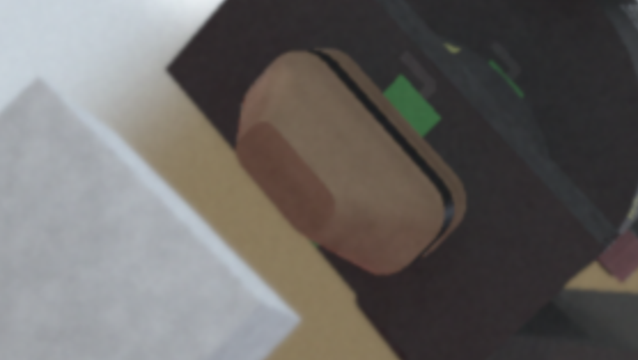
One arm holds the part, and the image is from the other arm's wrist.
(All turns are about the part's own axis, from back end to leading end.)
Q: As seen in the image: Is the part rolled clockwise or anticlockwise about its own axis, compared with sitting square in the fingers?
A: clockwise
